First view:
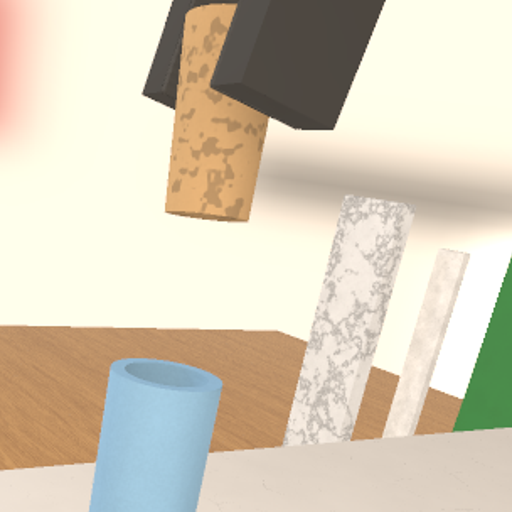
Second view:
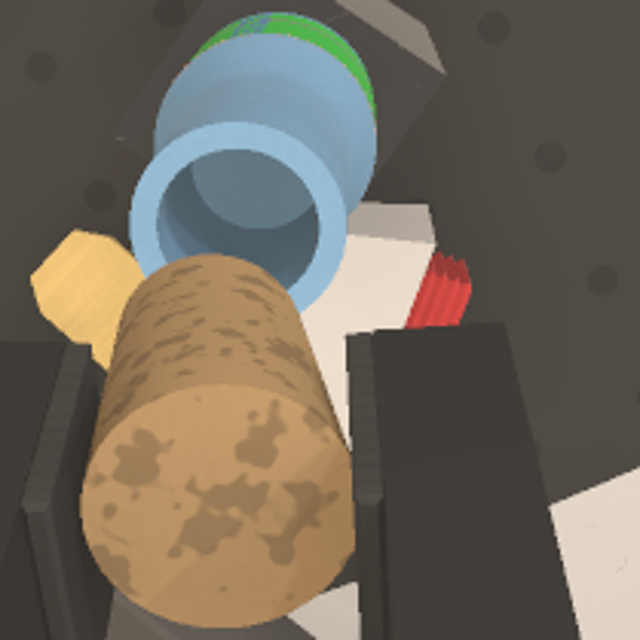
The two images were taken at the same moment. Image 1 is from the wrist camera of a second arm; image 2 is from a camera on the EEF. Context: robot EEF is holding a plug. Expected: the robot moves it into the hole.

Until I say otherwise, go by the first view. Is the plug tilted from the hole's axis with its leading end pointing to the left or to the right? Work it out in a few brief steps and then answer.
Leading end at (206, 216)
20 mm back along its center line: (221, 118)
If it were straight, that would be at (224, 117)
The difference has a component of 3.1 px to the left
At about 4.74 px/mm, that's 3.1 / 4.74 = 0.7 mm
Its rear end leans asin(0.7 / 20) = 2° that way, so its leading end points to the right
So: right
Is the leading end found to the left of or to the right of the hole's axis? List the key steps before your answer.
Leading end at (206, 216), hole at (166, 374)
Gap along the axis ≈ 36.0 mm
Pushed straight in, it lands at (177, 374)
Its miss has a component of 10.5 px to the right
Scale that way ≈ 4.22 px/mm
Offset = 10.5 / 4.22 = 2.5 mm
So: right
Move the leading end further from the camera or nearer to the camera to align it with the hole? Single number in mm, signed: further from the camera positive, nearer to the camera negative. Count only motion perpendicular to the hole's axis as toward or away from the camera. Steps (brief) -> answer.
The first view: leading end at (206, 216), hole at (166, 374)
The second view: leading end at (210, 341), hole at (237, 227)
Let g be the gap along the axis, d the offset away from the first view's camera, and s the offset to the right in the first view
s ≈ 2.5 mm
In the first view it looks 35.2 mm out along the axis: 0.97 g + 0.24 d = 35.2
In the second view it looks 1.0 mm across the axis (right is positive): 0.99 d - 0.11 s = 1.0
Solving: g = 36.0 mm, d = 1.3 mm
So: -1.3
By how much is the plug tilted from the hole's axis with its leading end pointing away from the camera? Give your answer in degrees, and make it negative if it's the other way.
-7
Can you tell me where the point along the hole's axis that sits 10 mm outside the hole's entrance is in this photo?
(174, 332)
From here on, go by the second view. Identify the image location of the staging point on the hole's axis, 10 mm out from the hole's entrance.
(230, 248)
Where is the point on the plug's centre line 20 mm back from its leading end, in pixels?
(215, 418)
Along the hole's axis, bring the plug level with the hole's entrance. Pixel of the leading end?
(239, 249)
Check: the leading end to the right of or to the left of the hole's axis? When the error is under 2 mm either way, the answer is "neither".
neither
